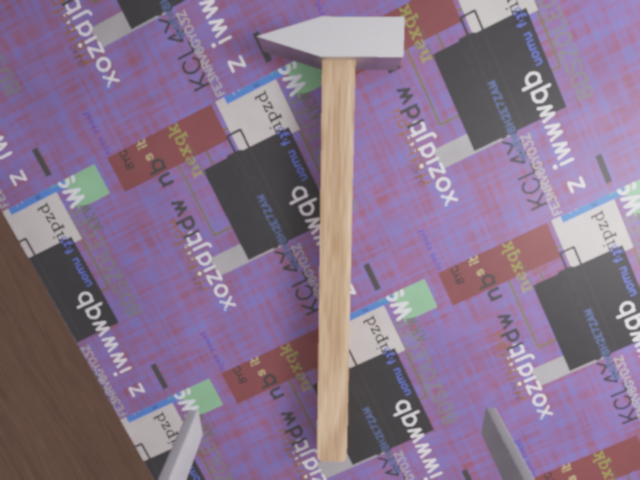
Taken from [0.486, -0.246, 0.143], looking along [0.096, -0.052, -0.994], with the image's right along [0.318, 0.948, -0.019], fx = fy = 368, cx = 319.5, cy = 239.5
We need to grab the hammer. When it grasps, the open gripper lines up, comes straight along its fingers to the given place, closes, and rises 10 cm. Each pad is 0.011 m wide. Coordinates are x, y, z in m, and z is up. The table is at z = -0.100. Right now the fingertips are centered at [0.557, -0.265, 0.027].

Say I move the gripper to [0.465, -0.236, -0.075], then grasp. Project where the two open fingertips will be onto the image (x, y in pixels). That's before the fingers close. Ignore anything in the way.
[251, 161] and [413, 158]

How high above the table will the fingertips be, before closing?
0.025 m

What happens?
The fingers miss it, and close on air.

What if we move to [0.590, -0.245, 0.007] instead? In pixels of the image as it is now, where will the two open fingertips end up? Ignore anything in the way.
[292, 450] and [532, 449]

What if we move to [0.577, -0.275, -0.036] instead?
[237, 388] and [421, 387]

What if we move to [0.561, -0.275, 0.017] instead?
[189, 422] and [447, 421]

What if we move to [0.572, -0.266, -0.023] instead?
[246, 388] and [445, 387]

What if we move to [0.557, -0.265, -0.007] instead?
[226, 374] and [447, 372]

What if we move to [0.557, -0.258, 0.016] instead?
[228, 397] and [487, 396]
